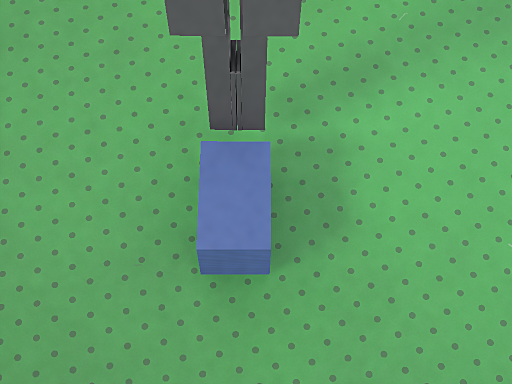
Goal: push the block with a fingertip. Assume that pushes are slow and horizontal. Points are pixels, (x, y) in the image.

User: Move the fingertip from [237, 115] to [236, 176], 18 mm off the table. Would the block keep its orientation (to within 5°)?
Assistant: Yes.
